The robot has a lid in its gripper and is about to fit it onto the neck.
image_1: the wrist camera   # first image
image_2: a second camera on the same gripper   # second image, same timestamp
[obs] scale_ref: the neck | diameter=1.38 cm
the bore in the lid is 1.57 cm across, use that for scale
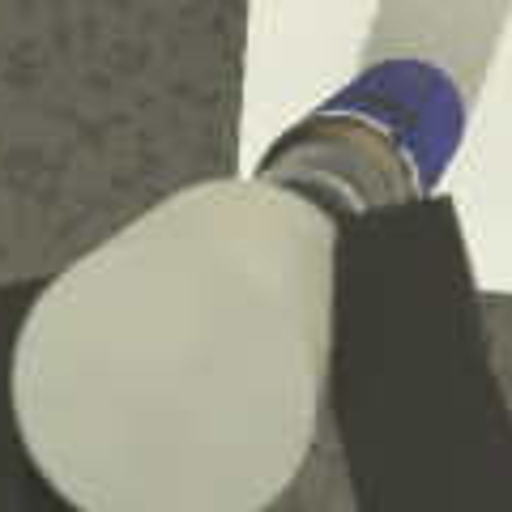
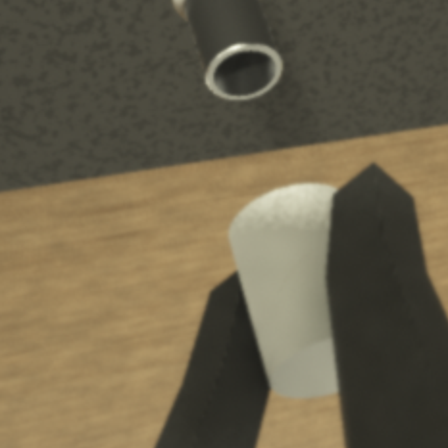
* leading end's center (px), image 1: (240, 305)
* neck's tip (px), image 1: (298, 238)
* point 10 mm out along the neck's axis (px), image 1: (280, 258)
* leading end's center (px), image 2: (290, 222)
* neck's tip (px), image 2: (245, 73)
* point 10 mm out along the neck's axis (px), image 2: (258, 116)
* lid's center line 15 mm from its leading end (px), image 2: (316, 300)
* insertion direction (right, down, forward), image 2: [-0.31, -0.83, 0.47]
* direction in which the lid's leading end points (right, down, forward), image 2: [-0.31, -0.83, 0.47]
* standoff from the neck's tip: 32.1 mm
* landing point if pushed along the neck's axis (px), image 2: (243, 77)
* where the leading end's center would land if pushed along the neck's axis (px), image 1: (305, 232)
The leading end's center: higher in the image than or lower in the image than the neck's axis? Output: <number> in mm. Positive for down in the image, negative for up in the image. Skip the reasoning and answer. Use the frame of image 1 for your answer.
-0.5
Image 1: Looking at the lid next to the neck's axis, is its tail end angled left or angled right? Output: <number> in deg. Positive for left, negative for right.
0
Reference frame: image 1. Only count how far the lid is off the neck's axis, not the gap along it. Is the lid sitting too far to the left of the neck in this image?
No
